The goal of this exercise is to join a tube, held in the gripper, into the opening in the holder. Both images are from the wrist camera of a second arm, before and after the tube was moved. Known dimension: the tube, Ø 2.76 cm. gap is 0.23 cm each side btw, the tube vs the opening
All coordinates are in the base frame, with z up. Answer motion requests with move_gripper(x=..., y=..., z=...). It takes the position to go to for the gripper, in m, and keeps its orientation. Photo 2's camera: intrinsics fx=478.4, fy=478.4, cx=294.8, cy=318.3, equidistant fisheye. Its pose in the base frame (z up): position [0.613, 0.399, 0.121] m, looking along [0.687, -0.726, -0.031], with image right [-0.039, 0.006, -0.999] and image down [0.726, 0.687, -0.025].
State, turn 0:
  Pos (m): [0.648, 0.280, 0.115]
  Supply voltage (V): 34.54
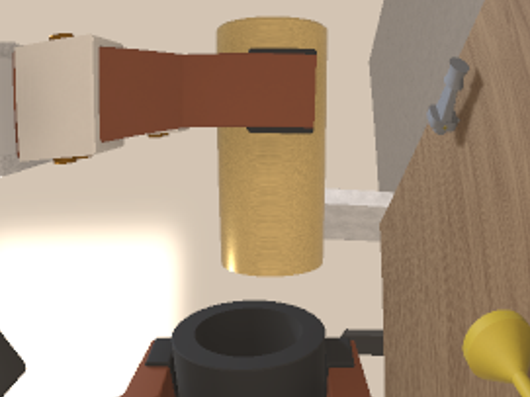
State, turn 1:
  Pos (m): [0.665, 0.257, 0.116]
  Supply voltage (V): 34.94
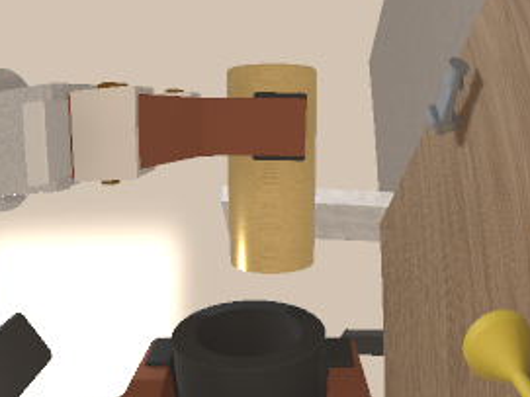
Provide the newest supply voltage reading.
34.94 V

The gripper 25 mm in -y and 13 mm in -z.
move_gripper(x=0.665, y=0.232, z=0.103)
